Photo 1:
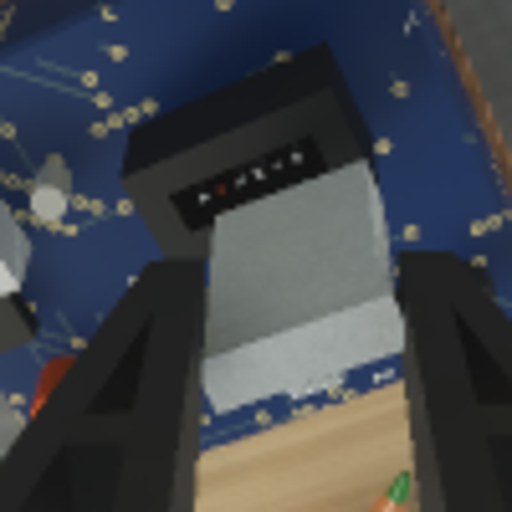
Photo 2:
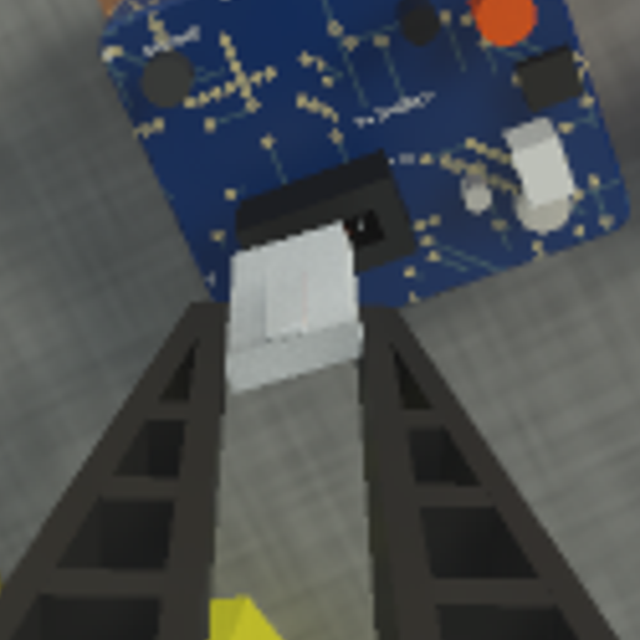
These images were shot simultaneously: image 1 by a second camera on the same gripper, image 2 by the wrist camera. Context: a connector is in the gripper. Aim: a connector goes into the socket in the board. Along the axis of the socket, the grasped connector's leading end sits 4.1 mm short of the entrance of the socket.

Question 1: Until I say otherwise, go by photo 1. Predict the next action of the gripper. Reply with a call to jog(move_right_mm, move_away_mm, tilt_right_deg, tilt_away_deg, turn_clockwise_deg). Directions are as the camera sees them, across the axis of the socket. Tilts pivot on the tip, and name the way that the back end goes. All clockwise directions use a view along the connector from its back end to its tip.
jog(-4.7, -0.2, 0, 3, -3)
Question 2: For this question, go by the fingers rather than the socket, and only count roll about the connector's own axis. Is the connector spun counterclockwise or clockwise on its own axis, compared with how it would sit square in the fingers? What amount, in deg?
21° counterclockwise
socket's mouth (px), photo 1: [249, 185]
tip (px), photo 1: [298, 207]
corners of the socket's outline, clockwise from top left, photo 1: [167, 195], [311, 133], [331, 174], [190, 234]
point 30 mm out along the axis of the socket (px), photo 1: [242, 363]
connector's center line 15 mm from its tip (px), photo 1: [300, 283]
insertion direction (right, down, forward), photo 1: [0.04, -0.54, 0.84]
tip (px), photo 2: [293, 252]
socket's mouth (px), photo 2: [327, 243]
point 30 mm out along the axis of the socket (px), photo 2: [334, 346]
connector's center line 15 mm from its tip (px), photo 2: [293, 307]
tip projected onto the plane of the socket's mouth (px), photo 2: [292, 239]
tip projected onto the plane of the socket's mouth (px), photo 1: [297, 186]
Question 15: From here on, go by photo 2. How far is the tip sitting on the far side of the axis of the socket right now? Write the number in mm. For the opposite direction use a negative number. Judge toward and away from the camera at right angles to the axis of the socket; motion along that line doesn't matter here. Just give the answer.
-1
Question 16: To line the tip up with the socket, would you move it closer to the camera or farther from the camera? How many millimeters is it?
1 mm farther
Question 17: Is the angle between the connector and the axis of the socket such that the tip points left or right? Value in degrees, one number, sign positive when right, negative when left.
0
